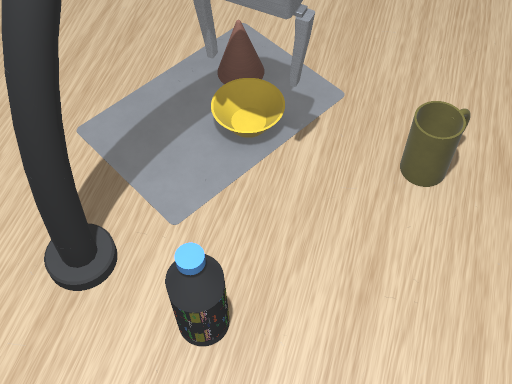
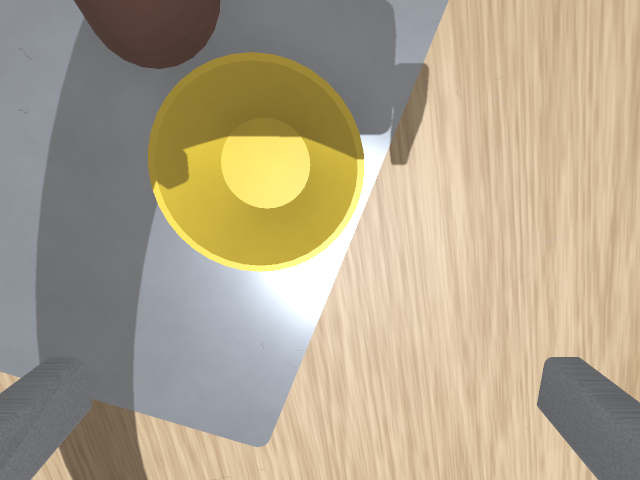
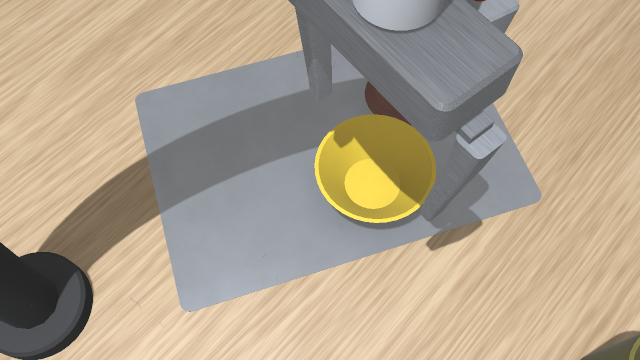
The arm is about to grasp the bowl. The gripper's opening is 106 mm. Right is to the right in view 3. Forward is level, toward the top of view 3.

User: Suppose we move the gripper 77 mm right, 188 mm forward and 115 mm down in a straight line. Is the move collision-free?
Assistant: Yes.
